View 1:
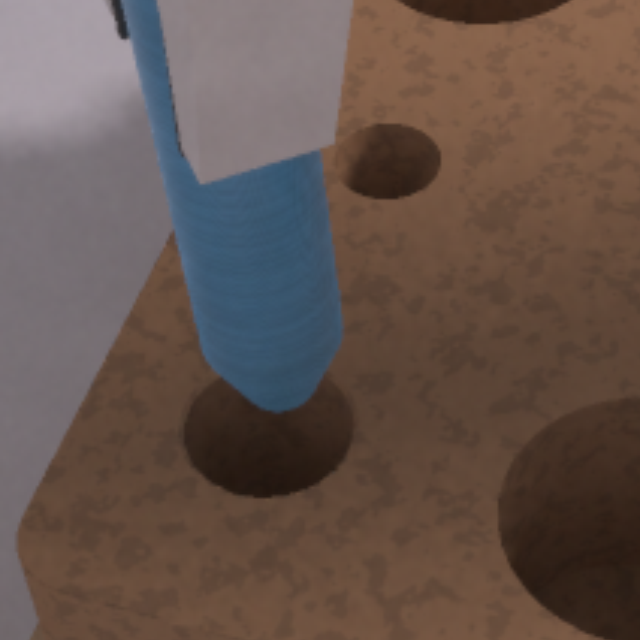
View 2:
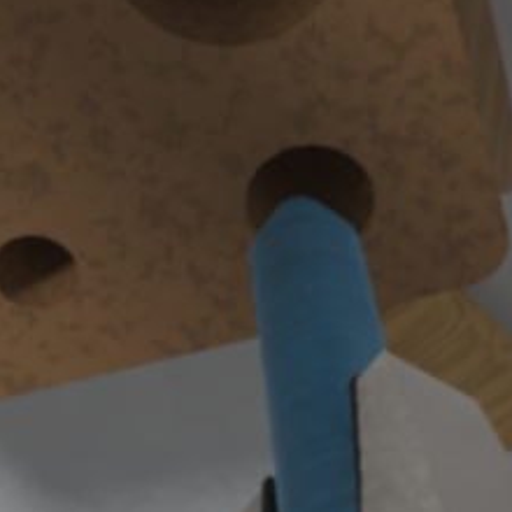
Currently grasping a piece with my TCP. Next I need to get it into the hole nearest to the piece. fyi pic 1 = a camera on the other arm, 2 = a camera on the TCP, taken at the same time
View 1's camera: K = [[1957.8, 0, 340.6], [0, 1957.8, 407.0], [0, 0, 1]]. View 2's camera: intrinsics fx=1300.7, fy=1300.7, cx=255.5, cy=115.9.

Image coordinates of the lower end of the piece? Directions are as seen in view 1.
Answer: [280, 382]
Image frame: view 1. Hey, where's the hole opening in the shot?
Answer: [268, 425]
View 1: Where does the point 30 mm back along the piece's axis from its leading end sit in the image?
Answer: [253, 229]
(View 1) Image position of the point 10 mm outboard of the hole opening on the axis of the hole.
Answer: [262, 376]
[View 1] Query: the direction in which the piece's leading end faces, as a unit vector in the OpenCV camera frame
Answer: [0.08, 0.58, 0.81]
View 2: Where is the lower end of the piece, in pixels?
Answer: [299, 220]
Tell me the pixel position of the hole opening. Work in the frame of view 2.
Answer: [310, 203]
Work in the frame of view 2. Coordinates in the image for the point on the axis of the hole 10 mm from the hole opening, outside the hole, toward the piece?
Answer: [312, 234]
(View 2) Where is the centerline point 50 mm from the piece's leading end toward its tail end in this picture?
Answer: [335, 420]
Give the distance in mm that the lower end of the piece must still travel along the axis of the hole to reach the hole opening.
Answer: 7 mm
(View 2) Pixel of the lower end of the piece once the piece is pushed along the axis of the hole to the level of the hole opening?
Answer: [297, 197]
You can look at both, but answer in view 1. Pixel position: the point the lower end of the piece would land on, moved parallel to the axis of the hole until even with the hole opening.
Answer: [284, 417]
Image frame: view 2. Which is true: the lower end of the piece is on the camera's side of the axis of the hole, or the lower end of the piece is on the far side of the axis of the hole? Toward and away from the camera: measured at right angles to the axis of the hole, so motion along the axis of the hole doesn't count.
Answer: camera's side
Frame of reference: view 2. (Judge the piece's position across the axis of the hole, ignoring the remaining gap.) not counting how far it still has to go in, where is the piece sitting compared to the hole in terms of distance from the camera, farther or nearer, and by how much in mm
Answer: nearer, 1 mm
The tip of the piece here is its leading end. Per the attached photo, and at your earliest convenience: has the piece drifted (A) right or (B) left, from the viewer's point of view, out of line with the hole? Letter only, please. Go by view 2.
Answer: B
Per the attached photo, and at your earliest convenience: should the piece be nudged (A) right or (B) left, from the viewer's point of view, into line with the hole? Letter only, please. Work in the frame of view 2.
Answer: A
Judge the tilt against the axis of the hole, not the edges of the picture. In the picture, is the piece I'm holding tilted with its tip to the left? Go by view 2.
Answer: Yes
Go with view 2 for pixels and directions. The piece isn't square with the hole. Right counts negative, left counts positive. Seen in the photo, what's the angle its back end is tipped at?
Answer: -3°
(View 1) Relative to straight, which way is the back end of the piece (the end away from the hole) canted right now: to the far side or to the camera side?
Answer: Camera side
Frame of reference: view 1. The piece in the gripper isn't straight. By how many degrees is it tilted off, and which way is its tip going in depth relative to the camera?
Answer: 3°, tip away from the camera
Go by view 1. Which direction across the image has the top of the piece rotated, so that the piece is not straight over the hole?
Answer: Left
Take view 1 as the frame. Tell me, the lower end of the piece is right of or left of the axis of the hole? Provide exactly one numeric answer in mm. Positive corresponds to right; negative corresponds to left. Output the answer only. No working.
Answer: +2
